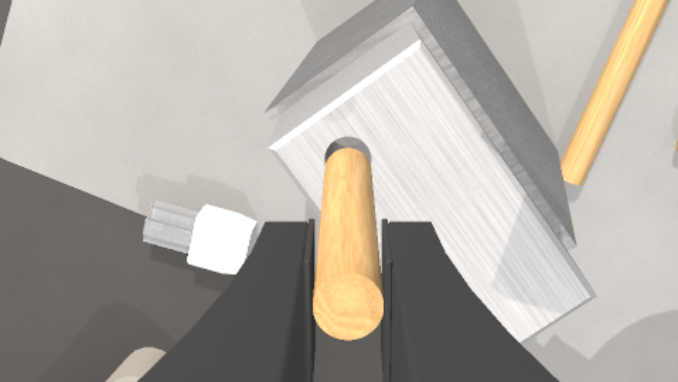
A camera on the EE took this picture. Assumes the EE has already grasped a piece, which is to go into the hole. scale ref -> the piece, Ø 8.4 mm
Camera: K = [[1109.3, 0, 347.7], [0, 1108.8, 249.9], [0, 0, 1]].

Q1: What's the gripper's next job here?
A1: It's lined up and straight, so slide it straight in.
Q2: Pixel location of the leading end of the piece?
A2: [348, 170]
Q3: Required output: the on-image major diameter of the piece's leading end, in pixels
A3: 47 px
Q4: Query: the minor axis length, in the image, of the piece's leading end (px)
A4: 45 px
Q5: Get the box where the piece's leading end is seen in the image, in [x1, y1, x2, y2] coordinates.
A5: [324, 147, 371, 193]
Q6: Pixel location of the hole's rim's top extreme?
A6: [348, 136]
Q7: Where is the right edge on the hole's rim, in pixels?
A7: [371, 159]
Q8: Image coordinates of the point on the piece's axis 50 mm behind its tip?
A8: [348, 251]
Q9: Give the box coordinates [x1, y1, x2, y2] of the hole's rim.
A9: [324, 136, 371, 182]
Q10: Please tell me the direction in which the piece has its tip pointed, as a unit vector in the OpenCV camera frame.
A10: [0.00, -0.29, 0.96]
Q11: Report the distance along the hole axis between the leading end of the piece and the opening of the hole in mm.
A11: Unclear from nearly end-on: roughly 0 to 13 mm. A look from the side would help.
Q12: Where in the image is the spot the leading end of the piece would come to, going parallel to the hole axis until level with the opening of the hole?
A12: [348, 159]
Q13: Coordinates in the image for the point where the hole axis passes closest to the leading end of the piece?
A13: [348, 170]
